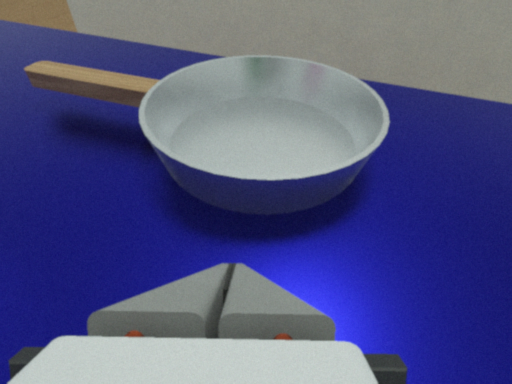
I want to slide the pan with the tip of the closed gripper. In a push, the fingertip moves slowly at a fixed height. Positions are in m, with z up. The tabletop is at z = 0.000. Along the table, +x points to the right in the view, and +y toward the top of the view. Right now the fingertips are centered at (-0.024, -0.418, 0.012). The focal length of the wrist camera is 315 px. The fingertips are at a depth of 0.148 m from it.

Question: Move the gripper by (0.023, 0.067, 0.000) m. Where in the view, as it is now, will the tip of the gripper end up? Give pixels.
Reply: (275, 177)

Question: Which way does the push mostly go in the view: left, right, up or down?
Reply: up

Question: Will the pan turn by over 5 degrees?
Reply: Yes

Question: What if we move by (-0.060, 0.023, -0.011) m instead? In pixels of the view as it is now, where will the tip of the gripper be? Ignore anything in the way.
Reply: (126, 243)

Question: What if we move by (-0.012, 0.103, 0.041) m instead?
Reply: (219, 88)

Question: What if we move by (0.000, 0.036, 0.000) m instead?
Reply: (236, 213)
